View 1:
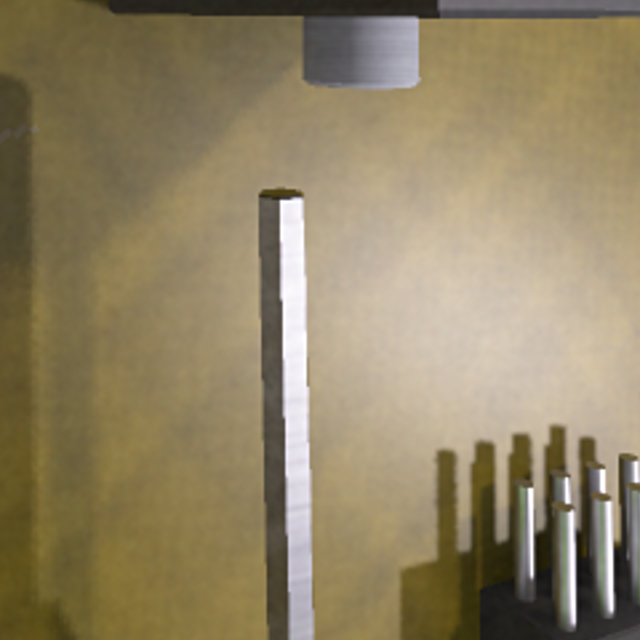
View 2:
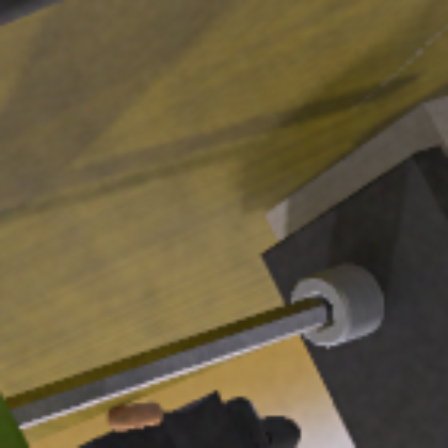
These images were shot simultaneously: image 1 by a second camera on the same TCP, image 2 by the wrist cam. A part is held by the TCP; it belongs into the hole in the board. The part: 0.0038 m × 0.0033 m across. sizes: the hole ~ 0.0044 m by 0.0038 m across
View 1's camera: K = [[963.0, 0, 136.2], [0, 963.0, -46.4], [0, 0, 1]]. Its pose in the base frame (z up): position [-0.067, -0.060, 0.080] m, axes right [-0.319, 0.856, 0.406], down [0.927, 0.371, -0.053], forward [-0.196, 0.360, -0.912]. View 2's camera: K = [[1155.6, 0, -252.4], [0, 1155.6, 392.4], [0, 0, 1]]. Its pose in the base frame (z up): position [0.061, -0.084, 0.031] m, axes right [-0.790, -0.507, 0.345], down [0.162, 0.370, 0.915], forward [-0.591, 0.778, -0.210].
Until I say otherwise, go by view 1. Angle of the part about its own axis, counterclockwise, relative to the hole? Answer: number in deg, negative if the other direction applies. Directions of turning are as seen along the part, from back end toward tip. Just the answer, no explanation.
5.1

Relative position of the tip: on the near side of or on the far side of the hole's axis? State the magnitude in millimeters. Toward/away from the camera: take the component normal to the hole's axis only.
Near side, 5.4 mm

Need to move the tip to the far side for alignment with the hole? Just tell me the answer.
Yes

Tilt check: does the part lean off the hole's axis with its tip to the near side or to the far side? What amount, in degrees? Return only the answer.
Near side, 0.6 deg
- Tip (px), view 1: (280, 192)
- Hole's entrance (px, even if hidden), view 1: (360, 84)
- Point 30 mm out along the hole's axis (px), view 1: (364, 472)
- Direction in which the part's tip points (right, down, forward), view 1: [-0.02, -1.00, 0.05]
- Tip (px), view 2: (316, 311)
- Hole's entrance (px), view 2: (317, 311)
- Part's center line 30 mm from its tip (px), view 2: (91, 387)
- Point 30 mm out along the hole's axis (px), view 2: (113, 380)
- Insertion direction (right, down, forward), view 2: [0.92, -0.28, 0.28]
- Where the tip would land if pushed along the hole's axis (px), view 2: (368, 293)
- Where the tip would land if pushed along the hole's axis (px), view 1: (280, 88)
